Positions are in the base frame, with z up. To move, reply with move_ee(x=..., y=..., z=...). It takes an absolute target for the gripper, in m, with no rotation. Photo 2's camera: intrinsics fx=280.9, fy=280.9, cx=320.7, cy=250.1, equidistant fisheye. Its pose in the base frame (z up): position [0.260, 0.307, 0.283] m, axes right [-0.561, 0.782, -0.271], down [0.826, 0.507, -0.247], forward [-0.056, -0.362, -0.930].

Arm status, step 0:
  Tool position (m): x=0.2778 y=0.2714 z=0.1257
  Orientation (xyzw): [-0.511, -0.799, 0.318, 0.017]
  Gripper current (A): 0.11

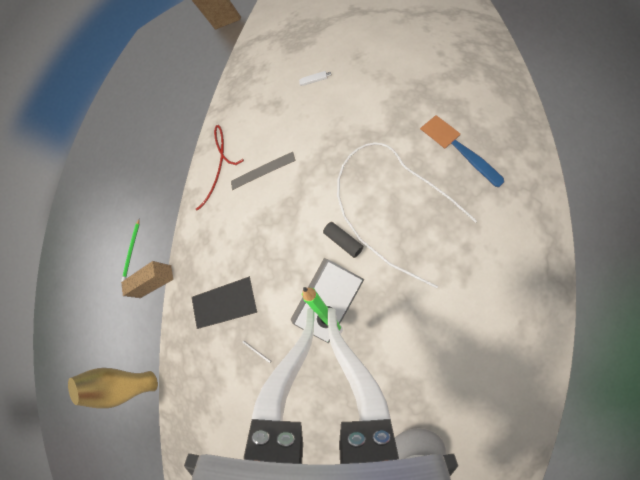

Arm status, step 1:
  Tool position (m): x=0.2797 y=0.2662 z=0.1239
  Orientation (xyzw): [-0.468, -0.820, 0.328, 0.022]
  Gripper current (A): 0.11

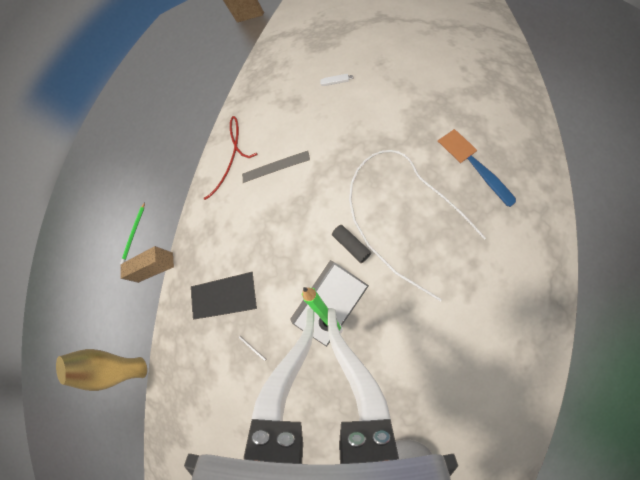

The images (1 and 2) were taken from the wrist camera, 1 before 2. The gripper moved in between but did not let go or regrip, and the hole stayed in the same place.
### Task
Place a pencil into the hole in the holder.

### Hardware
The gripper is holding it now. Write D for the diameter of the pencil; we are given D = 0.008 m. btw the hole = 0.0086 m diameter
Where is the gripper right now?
x=0.2797 y=0.2662 z=0.1239
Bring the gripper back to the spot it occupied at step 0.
move_ee(x=0.2778, y=0.2714, z=0.1257)
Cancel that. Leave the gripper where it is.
move_ee(x=0.2797, y=0.2662, z=0.1239)
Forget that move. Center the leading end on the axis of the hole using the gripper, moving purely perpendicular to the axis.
move_ee(x=0.2809, y=0.2564, z=0.1267)
